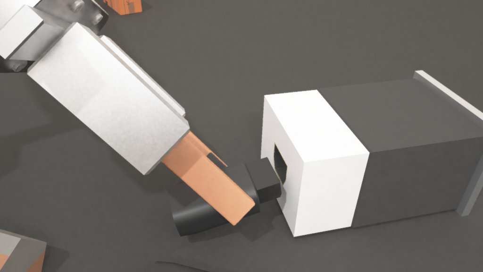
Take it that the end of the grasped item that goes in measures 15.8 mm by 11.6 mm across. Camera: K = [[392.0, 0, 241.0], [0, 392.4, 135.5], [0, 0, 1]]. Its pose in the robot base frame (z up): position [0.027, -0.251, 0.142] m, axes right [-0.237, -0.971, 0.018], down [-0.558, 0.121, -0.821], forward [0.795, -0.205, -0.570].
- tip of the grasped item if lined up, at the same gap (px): (270, 166)
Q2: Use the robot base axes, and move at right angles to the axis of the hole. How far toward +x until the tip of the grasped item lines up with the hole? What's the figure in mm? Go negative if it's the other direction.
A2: 6
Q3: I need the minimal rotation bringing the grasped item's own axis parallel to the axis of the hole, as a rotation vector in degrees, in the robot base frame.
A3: [11, 0, -2]
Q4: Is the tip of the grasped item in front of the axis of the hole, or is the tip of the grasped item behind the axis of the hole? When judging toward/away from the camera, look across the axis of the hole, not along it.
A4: in front
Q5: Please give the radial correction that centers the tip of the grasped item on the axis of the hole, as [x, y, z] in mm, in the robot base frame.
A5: [6.5, 0.0, 1.2]
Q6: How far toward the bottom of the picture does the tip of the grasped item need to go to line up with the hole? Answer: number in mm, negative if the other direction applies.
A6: -5
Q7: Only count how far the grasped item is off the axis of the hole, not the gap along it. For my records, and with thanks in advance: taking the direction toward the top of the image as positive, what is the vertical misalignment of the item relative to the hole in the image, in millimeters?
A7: -5 mm
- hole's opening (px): (279, 165)
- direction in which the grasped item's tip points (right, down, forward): [0.95, -0.29, 0.12]
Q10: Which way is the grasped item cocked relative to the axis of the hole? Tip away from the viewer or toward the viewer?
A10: toward
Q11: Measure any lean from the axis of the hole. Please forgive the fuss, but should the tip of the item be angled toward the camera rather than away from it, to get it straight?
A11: No
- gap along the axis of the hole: 4 mm
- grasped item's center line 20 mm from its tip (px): (229, 193)
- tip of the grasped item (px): (275, 178)
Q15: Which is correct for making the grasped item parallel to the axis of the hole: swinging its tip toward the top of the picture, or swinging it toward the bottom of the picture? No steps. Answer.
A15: down
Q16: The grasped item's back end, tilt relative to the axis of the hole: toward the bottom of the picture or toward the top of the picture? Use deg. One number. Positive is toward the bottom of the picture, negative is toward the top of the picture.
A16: 9
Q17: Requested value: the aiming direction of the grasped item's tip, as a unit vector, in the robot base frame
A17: [0.03, -0.98, 0.19]
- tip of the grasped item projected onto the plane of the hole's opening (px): (284, 177)
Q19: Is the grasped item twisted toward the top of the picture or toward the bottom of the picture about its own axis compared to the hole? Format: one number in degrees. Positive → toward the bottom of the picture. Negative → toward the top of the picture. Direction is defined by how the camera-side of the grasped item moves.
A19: 4
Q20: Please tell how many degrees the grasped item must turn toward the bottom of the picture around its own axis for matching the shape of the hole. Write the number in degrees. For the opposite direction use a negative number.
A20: -4
